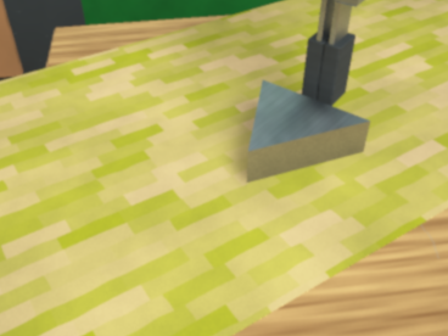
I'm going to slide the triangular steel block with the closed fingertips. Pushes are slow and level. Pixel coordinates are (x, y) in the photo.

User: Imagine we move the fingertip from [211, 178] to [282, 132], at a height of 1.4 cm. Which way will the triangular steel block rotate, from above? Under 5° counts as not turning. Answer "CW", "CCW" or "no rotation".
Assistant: CCW
